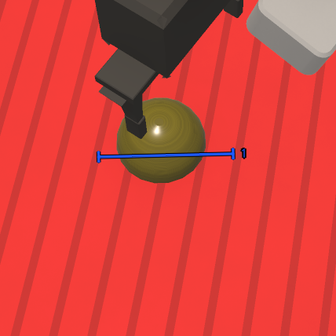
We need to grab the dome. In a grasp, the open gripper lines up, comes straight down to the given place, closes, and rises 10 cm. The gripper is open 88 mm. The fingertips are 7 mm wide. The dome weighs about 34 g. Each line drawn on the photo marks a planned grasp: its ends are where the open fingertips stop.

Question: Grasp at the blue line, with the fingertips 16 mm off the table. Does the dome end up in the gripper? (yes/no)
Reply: no
